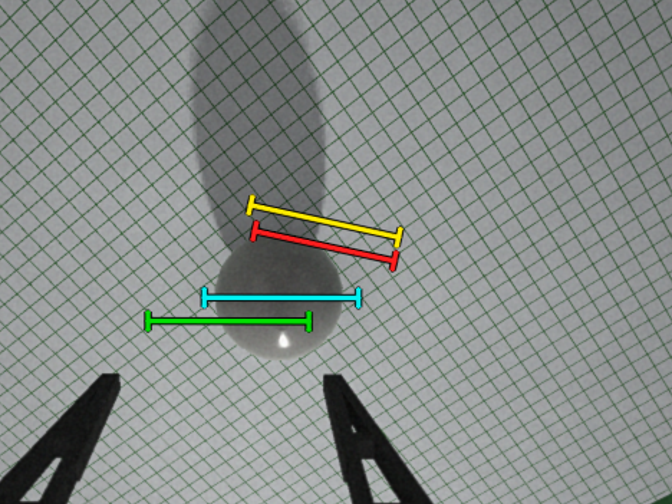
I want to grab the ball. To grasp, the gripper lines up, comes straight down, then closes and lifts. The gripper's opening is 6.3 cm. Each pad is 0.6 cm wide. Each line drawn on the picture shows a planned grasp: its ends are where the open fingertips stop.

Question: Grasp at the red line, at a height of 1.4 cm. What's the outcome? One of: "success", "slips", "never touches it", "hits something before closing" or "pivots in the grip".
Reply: hits something before closing
